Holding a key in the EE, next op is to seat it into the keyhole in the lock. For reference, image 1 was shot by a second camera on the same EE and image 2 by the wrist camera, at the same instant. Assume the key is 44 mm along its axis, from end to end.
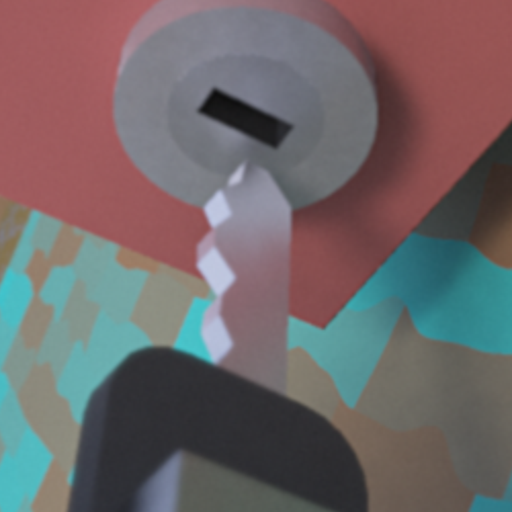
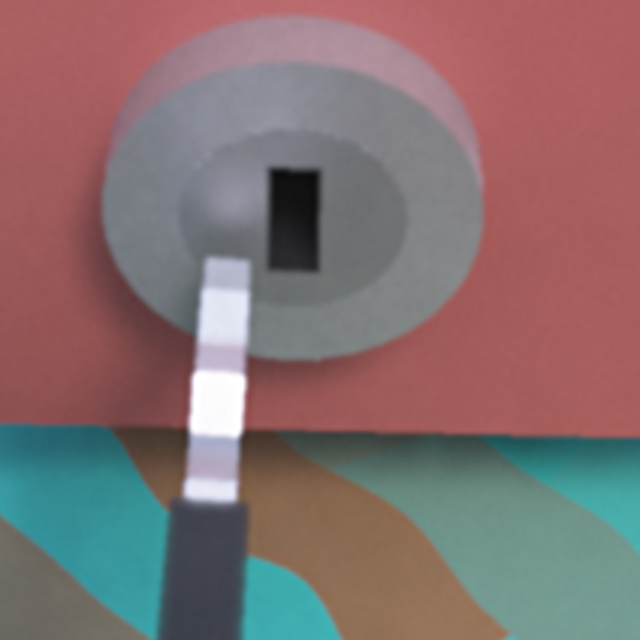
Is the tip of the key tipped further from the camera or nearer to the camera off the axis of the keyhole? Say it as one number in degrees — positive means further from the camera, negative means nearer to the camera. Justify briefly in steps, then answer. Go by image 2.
If it were straight, the key would be seen about 41° from end-on
It's seen about 41° from end-on
Its back end leans 41 - 41 = 0°
Answer: 0
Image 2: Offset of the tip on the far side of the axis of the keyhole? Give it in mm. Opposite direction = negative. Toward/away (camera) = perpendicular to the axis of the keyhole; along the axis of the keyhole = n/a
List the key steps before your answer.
Image 2: tip at (227, 273), keyhole at (293, 220)
Image 1: tip at (248, 174), keyhole at (245, 118)
Let g be the gap along the axis, d the offset away from image 2's camera, and s the offset to the right in image 2
s ≈ -3.6 mm
In image 2 it looks 3.2 mm out along the axis: 0.63 g + 0.78 d + 0.02 s = 3.2
In image 1 it looks 0.6 mm across the axis (right is positive): 0.88 d + 0.48 s = 0.6
Solving: g = 1.9 mm, d = 2.6 mm
Answer: 2.6
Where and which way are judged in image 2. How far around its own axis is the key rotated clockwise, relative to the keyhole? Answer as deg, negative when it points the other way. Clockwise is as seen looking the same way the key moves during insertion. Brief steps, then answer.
Across its tip, its midline runs from (205, 271) to (248, 275)
Matched to the keyhole, that would run from (205, 273) to (248, 274)
So it's rolled about 4° clockwise
Answer: 4
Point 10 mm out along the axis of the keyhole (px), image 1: (240, 198)
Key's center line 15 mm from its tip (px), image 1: (241, 303)
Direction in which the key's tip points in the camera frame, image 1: [-0.02, -0.70, 0.72]
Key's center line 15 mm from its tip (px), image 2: (212, 464)
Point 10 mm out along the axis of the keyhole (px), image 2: (289, 339)
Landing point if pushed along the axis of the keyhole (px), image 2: (228, 252)
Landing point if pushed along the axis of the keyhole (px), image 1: (249, 160)
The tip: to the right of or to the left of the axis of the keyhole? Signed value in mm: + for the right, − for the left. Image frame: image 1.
0.5
